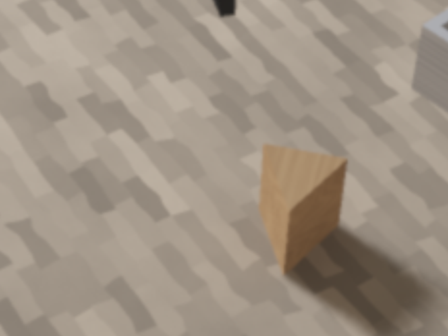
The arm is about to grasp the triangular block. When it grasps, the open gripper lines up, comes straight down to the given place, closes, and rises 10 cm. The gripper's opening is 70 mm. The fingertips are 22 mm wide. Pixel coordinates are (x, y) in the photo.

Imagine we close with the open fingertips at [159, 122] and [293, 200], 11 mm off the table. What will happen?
A finger hits the triangular block on the way in.
